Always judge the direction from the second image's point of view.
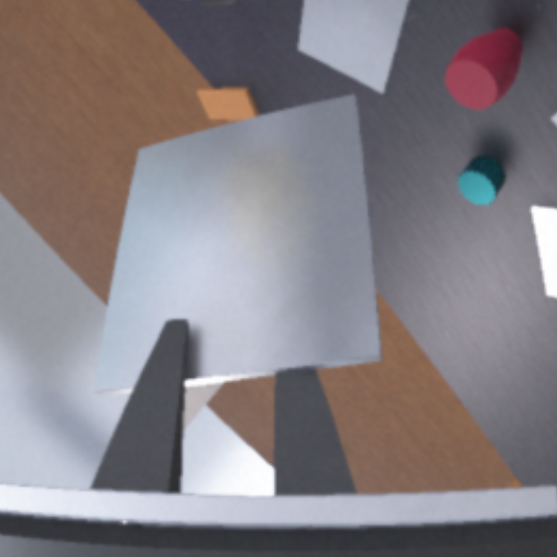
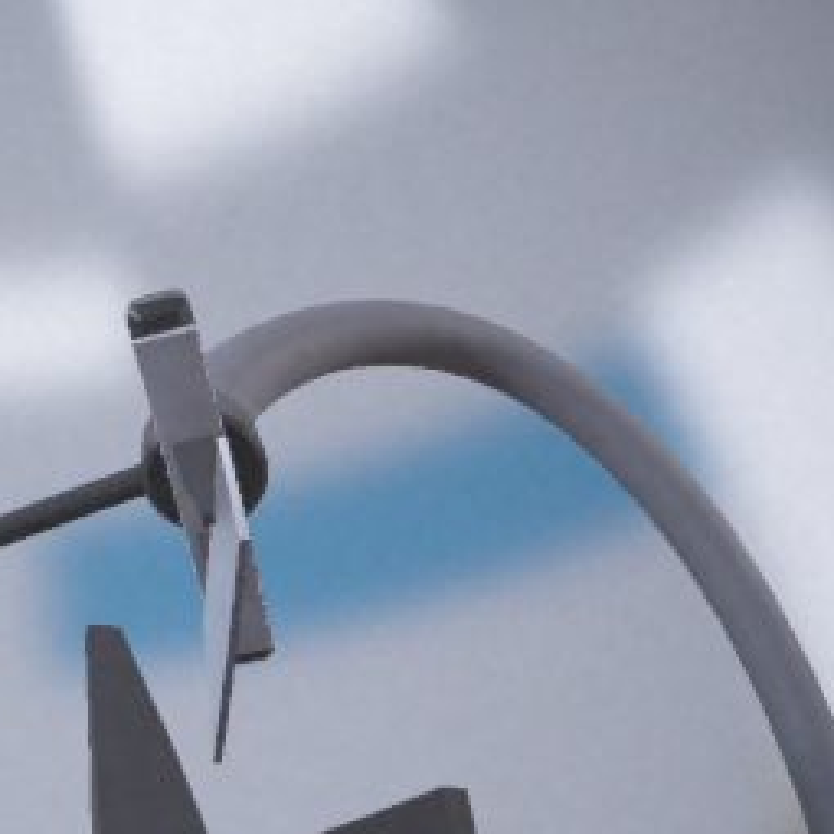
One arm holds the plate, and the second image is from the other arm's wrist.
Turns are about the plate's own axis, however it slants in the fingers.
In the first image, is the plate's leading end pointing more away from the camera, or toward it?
Away
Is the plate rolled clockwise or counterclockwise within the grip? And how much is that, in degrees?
17 deg clockwise
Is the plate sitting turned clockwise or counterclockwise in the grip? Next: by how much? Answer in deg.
17 deg clockwise
